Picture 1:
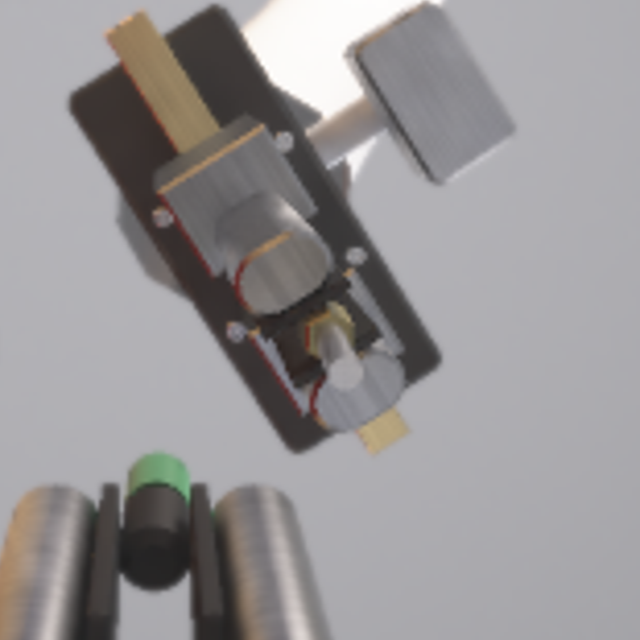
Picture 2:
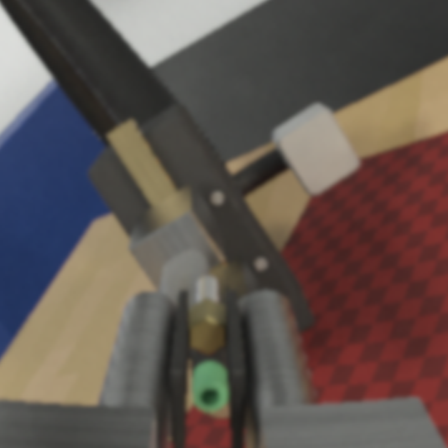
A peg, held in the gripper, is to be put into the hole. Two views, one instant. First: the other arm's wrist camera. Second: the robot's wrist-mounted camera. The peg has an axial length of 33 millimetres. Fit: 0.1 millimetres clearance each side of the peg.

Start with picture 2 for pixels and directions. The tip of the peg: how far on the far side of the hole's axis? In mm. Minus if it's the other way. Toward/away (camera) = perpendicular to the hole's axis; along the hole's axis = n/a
-30.6
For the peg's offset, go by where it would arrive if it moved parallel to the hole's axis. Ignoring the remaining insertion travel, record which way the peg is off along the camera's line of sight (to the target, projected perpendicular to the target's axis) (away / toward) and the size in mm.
Toward, 30.6 mm
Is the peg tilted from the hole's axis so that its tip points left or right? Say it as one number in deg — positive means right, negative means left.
0
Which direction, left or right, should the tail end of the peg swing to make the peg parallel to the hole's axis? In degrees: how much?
0°
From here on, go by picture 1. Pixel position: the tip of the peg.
(345, 373)
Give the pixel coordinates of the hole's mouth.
(158, 480)
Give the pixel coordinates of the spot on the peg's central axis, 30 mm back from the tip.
(322, 324)
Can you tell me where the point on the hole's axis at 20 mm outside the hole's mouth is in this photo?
(161, 436)
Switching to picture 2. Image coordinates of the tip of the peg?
(207, 285)
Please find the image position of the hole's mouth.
(210, 397)
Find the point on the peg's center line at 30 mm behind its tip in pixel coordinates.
(207, 331)
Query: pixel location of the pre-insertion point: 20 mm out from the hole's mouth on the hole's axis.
(210, 435)
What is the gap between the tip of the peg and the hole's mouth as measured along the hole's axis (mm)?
0.5 mm
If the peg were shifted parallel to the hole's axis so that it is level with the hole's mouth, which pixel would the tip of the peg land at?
(207, 285)
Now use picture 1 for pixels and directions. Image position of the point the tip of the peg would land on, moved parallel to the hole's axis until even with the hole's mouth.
(346, 374)
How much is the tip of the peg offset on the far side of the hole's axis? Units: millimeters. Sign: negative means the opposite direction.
-11.2
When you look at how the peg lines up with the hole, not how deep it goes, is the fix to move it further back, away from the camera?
Yes
